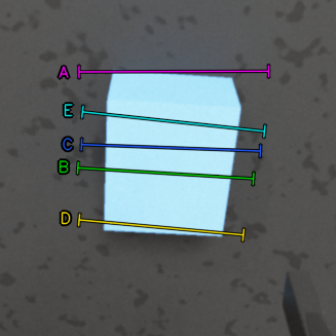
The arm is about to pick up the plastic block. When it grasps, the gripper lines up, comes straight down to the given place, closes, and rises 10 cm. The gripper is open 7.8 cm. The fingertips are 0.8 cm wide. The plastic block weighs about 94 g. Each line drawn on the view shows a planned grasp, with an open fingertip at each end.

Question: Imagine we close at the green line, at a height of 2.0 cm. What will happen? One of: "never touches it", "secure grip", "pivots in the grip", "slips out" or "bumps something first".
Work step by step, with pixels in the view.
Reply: Open fingertips: (77, 167) and (253, 178)
Way in: clear.
The fingers overlap it by 1.1 cm from their tips.
Width at the pads: 5.2 cm
Once gripped, the pads press on it head-on.
Weight: about 94 g
Center of mass: (168, 153), 0.7 cm horizontally from the middle of where it's gripped
The pads can hold that.
Answer: secure grip
